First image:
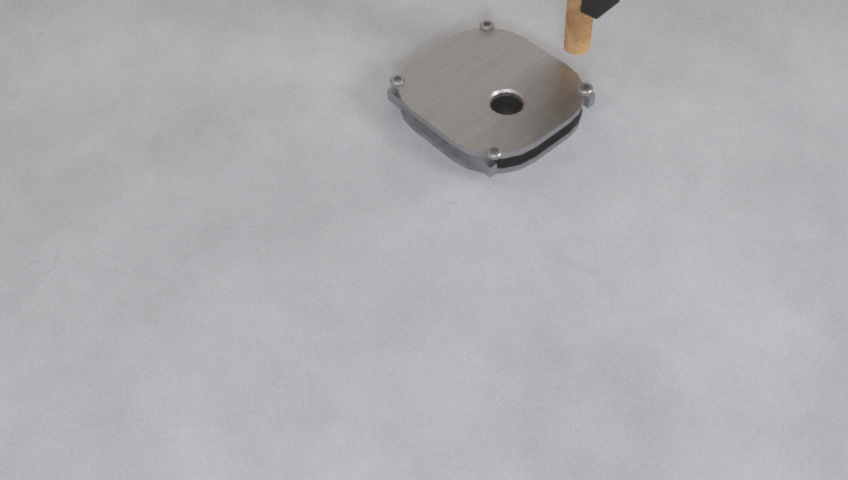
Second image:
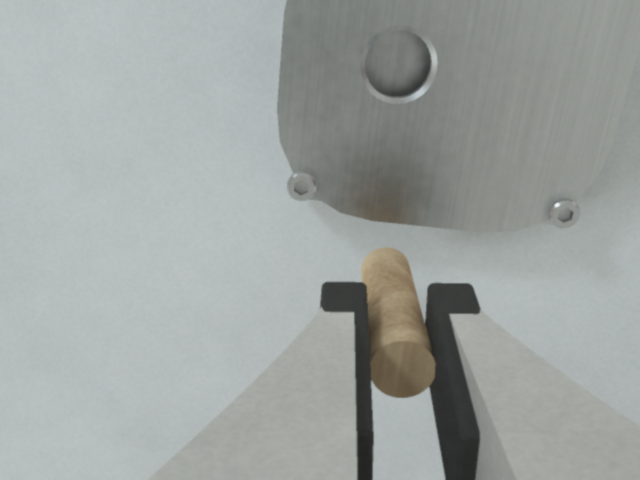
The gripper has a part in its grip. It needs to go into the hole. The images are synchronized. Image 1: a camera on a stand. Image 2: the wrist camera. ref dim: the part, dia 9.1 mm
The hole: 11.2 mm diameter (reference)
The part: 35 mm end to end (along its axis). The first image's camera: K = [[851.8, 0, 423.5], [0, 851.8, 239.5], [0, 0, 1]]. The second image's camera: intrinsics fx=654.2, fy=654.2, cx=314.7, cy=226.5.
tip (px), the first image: (577, 46)
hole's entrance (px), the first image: (506, 101)
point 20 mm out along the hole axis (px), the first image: (509, 54)
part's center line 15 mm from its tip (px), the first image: (580, 11)
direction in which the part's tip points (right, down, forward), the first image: [0.08, 0.60, 0.80]
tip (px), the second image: (385, 269)
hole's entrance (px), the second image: (398, 65)
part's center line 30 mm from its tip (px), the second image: (399, 352)
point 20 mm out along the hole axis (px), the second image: (409, 86)
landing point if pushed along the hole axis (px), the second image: (385, 269)
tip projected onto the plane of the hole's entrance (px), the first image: (576, 47)
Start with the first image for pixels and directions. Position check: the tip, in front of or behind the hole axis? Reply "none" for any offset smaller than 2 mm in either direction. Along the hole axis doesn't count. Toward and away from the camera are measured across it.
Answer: behind
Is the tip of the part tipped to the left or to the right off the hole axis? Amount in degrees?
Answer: right, 2°
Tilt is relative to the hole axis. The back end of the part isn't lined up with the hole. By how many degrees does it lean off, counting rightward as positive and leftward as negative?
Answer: -2°
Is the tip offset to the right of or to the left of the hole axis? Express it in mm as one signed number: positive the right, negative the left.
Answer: +22.1
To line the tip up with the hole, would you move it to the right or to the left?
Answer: left
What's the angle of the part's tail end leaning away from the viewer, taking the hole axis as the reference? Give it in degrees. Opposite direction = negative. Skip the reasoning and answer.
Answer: -2
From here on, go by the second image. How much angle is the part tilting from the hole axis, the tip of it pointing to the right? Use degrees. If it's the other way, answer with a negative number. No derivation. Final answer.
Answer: -1
